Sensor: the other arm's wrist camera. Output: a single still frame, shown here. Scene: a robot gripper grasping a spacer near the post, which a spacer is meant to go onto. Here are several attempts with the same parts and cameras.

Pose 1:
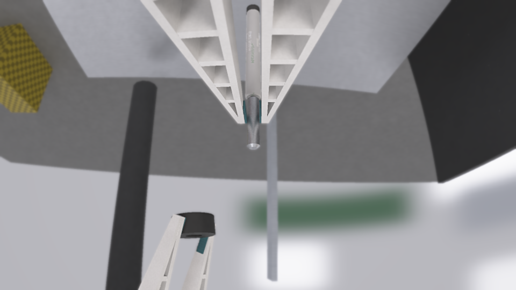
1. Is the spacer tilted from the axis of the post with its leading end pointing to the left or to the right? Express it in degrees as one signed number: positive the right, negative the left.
-6
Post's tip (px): [253, 148]

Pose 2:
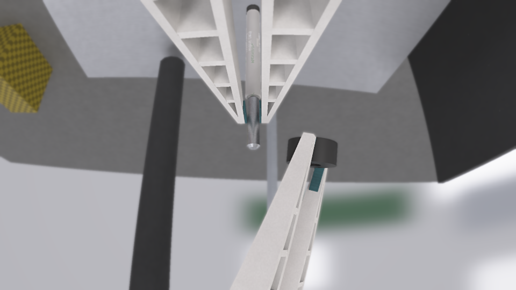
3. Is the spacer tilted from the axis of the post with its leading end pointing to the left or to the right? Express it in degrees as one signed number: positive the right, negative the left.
7
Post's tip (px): [253, 148]

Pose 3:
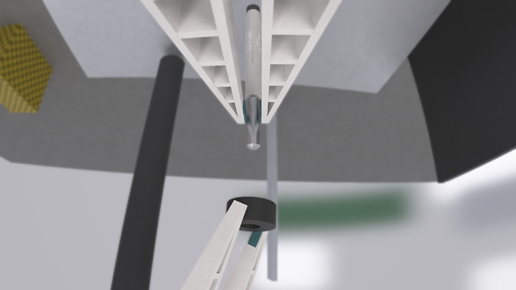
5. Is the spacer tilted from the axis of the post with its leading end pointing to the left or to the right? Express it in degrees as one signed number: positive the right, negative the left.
4
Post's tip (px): [253, 148]

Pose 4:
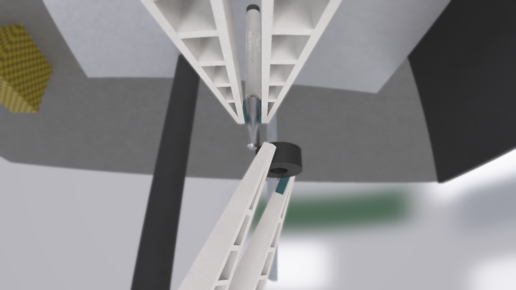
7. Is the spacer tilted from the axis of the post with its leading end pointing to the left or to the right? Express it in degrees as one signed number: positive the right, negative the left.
1
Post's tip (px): [253, 148]

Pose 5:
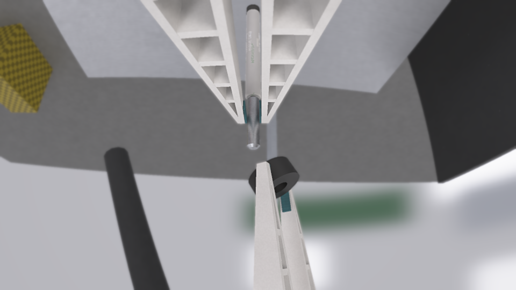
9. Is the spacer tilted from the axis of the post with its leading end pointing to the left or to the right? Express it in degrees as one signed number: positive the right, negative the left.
-28
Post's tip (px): [253, 148]

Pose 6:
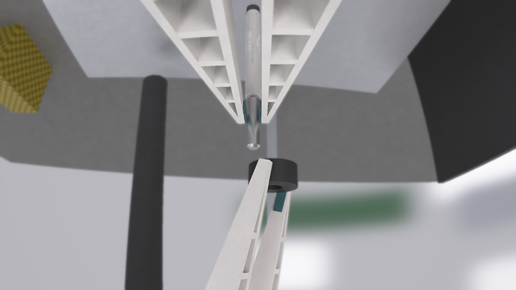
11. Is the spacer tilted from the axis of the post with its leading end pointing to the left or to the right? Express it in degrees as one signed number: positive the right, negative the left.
2
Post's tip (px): [253, 148]

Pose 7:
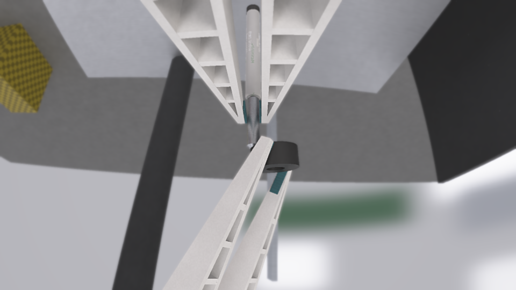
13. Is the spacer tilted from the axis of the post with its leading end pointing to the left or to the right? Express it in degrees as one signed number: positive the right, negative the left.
-3
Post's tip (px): [253, 148]

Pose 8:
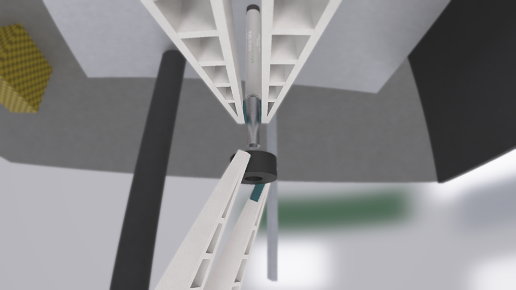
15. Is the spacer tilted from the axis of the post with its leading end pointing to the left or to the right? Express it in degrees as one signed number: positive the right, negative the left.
0
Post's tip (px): [253, 148]
